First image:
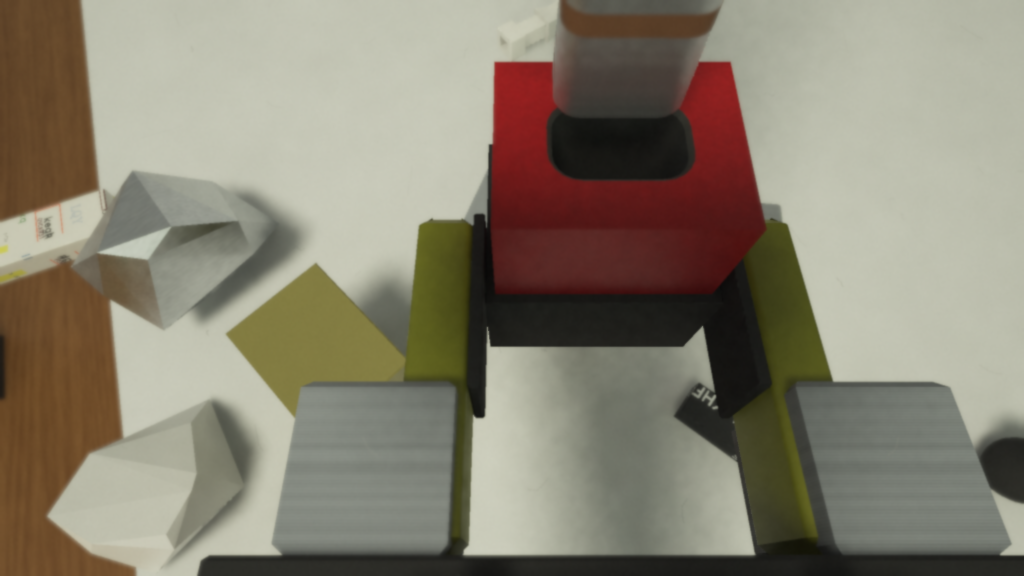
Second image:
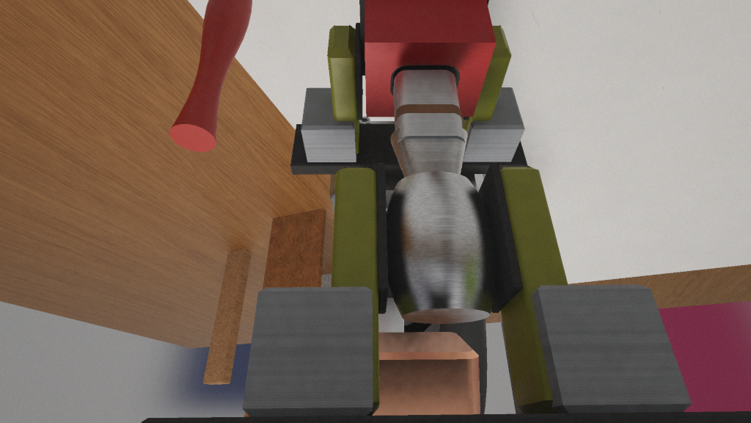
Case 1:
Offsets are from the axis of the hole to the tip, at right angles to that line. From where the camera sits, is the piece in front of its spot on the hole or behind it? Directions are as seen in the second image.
in front

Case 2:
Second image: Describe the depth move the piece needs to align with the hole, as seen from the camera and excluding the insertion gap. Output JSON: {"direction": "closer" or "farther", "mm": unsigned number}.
{"direction": "farther", "mm": 4.1}

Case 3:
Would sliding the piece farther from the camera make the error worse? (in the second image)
No
